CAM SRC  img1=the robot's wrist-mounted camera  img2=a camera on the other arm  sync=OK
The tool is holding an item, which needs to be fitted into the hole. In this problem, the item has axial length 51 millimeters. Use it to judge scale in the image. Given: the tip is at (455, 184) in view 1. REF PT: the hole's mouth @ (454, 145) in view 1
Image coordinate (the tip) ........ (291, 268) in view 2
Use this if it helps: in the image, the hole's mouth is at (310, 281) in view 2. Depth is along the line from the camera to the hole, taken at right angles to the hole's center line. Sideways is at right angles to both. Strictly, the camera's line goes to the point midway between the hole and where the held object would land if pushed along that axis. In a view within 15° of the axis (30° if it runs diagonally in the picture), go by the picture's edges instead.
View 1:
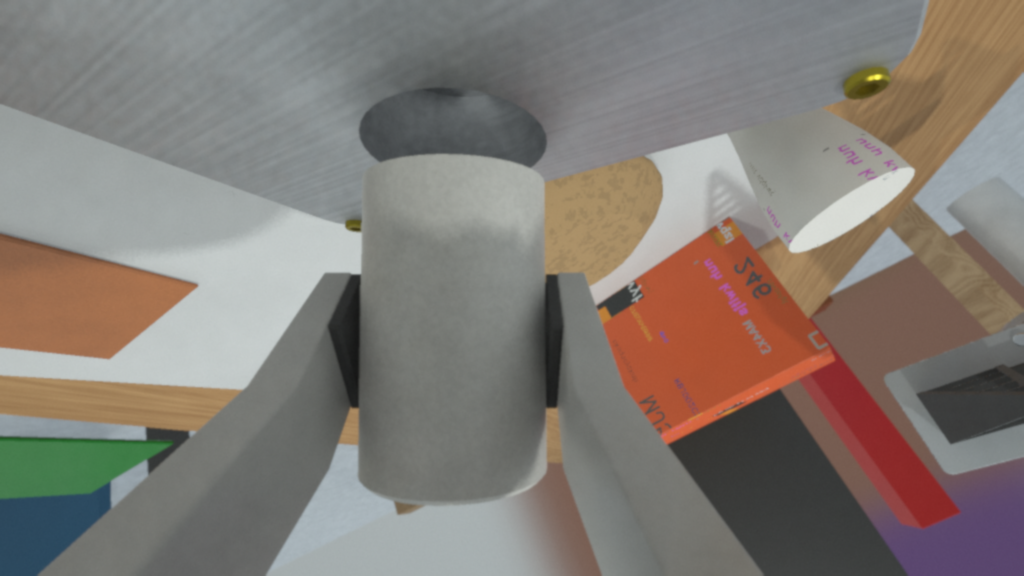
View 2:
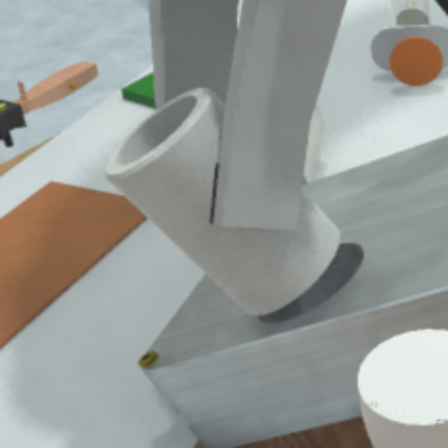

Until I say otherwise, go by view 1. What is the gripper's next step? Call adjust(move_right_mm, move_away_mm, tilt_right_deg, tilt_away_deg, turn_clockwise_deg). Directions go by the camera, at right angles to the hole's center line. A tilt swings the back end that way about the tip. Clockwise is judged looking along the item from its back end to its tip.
adjust(-0.3, -2.2, -1, -9, 0)
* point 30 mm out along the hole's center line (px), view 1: (450, 310)
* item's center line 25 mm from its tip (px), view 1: (454, 323)
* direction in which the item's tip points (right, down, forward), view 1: [0.00, -1.00, 0.07]
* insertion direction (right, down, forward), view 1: [0.00, -0.97, 0.23]
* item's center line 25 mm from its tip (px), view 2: (228, 203)
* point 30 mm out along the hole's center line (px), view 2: (249, 192)
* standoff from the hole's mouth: 0.0065 m
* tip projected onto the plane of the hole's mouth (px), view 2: (303, 286)
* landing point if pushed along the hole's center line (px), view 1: (456, 151)
